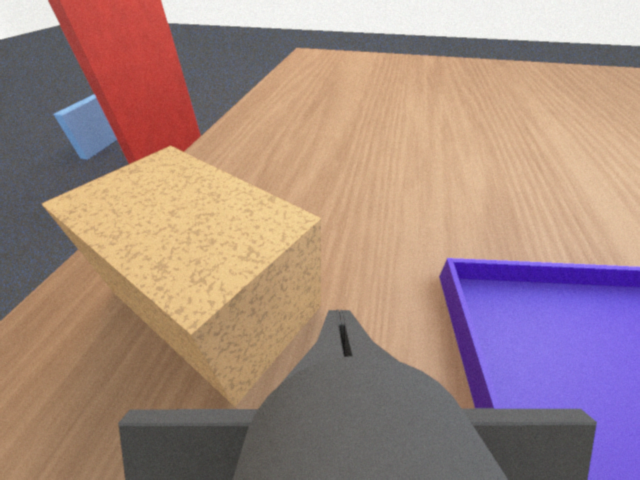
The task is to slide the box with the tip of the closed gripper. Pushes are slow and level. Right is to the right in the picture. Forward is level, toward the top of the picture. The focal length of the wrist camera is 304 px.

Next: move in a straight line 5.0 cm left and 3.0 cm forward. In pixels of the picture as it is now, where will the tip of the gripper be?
(250, 279)

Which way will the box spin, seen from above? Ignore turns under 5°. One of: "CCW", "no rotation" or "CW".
no rotation

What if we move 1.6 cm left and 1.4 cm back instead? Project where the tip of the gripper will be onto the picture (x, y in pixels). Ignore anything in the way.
(307, 352)

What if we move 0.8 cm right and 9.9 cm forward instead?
(344, 206)
